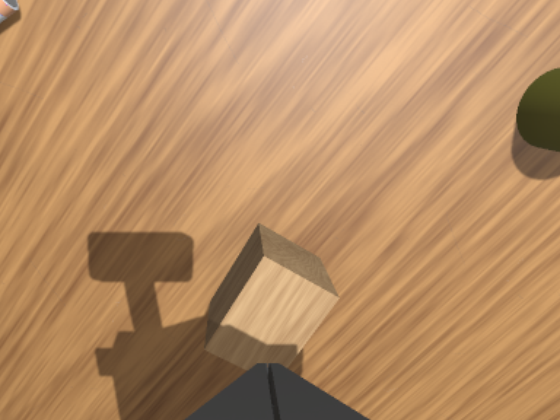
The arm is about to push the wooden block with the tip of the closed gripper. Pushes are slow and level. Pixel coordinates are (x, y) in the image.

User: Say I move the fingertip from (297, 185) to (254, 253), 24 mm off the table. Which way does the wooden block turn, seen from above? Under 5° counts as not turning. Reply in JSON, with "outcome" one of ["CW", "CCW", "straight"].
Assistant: {"outcome": "CCW"}

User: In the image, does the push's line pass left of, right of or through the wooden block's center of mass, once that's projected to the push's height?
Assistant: Left of it

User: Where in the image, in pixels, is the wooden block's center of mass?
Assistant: (266, 300)
